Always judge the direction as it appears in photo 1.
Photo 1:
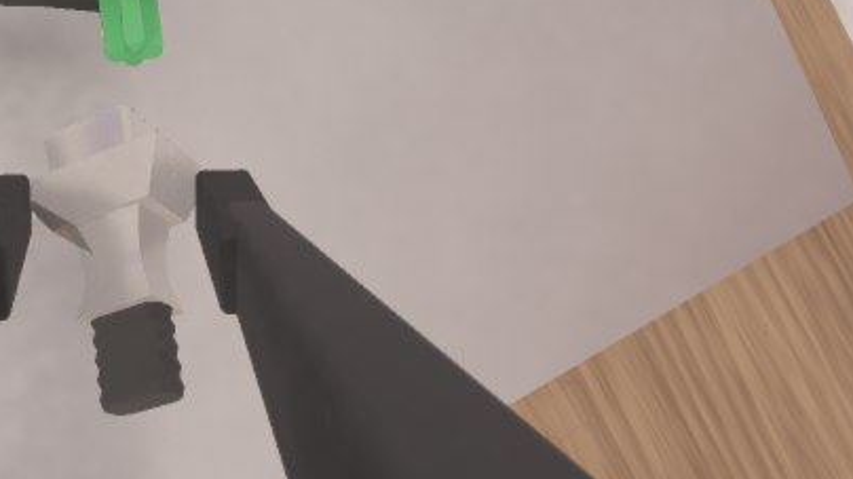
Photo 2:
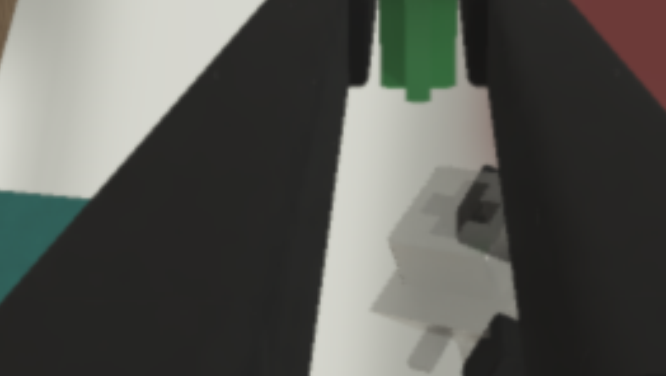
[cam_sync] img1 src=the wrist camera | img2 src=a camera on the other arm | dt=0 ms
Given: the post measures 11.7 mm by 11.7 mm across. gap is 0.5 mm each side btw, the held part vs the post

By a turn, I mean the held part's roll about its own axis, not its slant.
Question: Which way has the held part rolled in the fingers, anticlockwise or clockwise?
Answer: Anticlockwise
